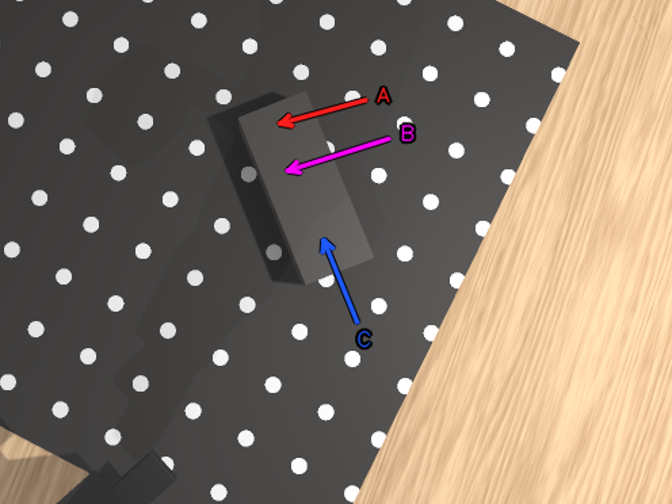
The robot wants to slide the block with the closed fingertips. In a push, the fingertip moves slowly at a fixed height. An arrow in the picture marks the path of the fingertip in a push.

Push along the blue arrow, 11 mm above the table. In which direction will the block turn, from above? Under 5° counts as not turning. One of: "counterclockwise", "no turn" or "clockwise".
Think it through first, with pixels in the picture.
The push goes from [357, 322] to [323, 240].
In the picture, it goes mostly up.
The center of mass is at [303, 190].
The push's line passes through the center of mass.
Pushing up, through the center of mass, slides it with almost no turn.
Answer: no turn
